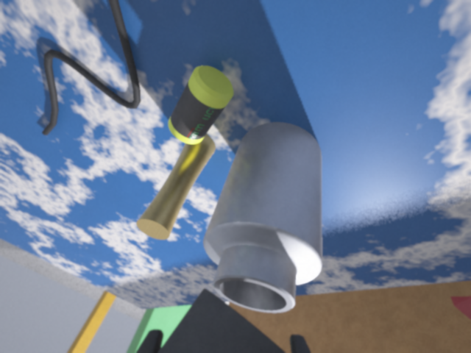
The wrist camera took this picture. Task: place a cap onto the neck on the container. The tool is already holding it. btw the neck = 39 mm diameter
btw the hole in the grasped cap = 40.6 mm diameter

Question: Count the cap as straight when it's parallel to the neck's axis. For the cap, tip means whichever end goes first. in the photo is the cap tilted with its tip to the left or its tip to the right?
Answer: right
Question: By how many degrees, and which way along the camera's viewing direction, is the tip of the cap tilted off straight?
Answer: 11° toward the camera
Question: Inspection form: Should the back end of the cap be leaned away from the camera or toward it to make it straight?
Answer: The back end should be leaned 11° toward the camera.
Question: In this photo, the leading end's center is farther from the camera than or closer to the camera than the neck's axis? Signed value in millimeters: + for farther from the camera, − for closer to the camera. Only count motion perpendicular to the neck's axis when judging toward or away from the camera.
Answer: -6.3
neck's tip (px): x=252, y=296
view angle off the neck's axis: 71°
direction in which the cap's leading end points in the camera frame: [0.58, -0.68, 0.45]
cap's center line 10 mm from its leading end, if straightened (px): x=240, y=351
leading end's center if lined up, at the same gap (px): x=246, y=327
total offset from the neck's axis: 6.3 mm
